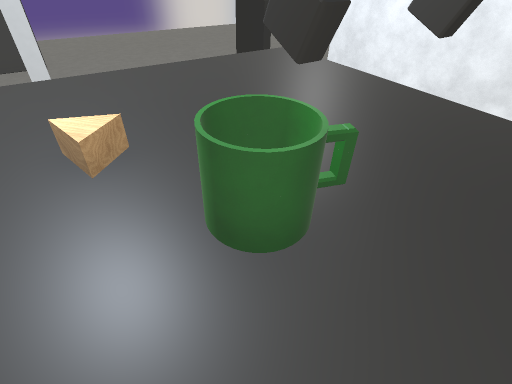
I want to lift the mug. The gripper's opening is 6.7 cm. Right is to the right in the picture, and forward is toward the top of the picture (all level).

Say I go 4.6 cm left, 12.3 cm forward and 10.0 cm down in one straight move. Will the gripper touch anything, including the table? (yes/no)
yes
